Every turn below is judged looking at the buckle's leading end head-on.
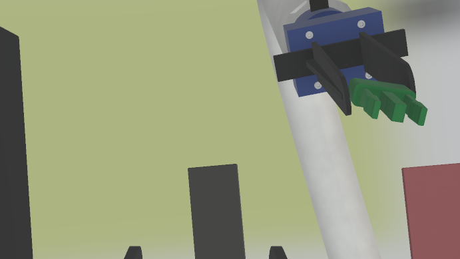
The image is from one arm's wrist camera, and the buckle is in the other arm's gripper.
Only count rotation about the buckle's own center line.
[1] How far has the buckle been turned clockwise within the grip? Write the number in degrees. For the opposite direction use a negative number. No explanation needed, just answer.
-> 20
